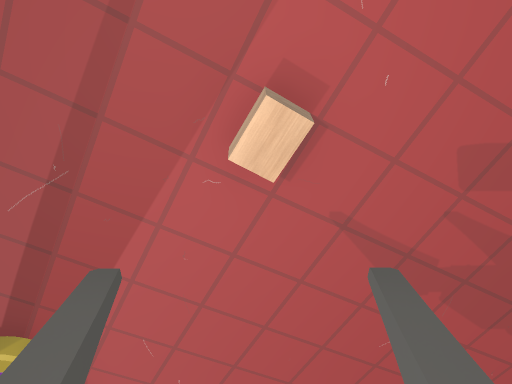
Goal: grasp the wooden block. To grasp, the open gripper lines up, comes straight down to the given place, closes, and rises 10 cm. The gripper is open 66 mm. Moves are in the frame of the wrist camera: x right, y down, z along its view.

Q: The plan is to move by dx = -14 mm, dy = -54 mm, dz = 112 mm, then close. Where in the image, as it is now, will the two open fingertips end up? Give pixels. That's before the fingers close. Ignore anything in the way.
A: (167, 134) and (283, 134)

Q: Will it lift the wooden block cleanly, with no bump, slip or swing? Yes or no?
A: No

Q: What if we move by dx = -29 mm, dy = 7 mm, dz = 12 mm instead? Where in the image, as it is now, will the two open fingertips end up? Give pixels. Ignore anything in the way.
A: (36, 287) and (258, 286)

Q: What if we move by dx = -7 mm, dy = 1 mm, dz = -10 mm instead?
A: (77, 287) and (352, 286)

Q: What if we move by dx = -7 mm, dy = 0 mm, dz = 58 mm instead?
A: (154, 243) and (311, 242)

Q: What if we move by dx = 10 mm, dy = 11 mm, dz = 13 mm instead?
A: (169, 300) and (388, 298)

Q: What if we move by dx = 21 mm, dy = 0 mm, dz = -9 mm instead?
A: (193, 281) and (464, 280)
